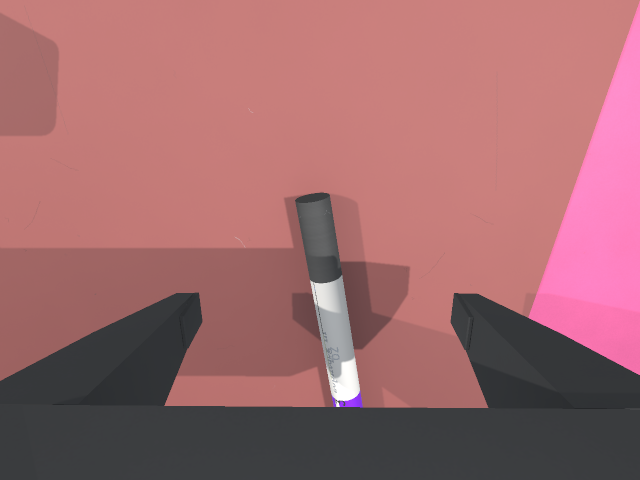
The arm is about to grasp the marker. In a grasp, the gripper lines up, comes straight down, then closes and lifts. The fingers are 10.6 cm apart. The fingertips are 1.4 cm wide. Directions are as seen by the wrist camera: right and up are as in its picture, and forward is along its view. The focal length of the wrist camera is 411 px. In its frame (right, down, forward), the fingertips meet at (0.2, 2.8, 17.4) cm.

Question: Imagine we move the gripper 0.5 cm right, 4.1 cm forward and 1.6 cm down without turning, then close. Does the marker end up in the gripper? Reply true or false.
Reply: true

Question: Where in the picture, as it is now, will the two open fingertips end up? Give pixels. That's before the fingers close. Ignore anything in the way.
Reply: (233, 324) and (436, 324)

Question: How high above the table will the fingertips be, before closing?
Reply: 0.6 cm
